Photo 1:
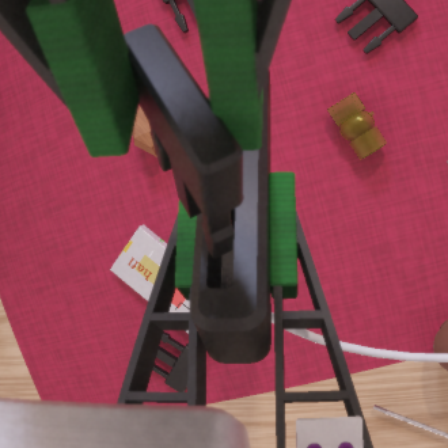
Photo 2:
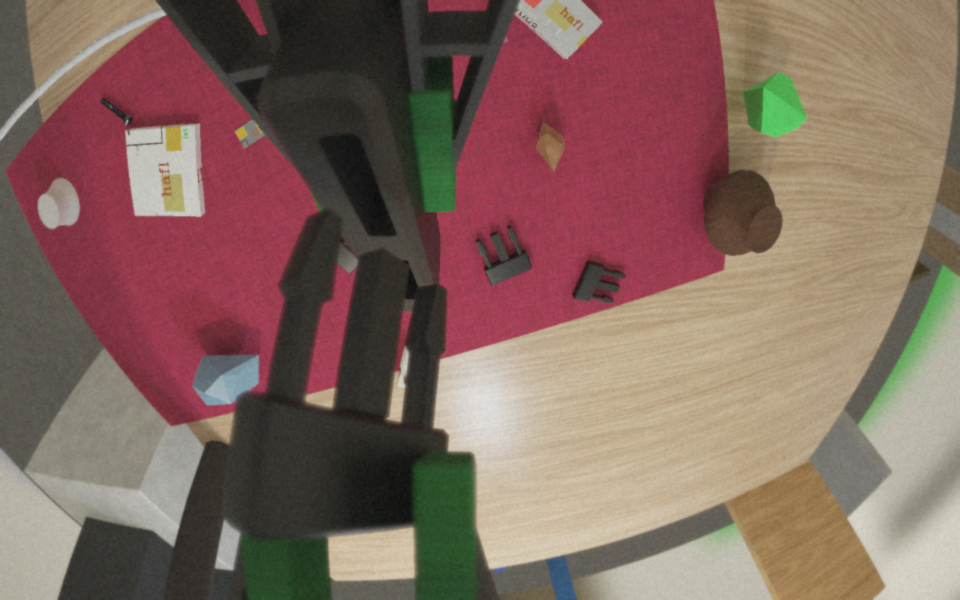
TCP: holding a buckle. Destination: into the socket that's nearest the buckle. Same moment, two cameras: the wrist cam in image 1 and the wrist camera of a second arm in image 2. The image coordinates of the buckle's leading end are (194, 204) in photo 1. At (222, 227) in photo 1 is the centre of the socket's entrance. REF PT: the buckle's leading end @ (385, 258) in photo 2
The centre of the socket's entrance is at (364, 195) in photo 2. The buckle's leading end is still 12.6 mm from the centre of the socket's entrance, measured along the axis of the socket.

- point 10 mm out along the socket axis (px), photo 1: (217, 205)
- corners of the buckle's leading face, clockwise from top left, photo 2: (305, 217), (327, 207), (448, 290), (426, 293)
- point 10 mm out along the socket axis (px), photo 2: (357, 246)
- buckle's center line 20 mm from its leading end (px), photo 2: (365, 382)
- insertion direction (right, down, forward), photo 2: [0.00, -0.96, 0.28]
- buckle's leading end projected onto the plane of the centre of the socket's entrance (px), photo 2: (391, 190)
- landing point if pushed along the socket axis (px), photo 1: (201, 231)
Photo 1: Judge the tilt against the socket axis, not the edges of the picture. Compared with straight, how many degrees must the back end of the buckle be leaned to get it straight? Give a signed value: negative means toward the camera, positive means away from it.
+6.0°
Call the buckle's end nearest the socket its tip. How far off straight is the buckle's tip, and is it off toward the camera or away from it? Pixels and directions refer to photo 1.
6.0°, away from the camera
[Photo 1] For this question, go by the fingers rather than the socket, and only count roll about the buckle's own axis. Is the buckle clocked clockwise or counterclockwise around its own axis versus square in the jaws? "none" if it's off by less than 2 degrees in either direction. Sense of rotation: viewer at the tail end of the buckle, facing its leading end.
counterclockwise
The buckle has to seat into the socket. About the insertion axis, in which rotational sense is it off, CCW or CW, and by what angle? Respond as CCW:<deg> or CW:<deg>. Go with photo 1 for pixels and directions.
CCW:30.3
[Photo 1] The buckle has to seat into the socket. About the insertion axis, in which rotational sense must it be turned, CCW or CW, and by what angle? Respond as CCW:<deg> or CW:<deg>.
CW:30.3
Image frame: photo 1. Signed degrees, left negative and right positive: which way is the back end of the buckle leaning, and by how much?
+3.0°
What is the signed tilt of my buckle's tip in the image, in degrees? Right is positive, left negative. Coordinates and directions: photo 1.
-3.0°
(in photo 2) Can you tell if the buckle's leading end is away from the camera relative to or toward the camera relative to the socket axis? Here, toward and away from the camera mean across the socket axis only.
toward
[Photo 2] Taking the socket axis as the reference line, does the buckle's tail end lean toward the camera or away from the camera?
toward
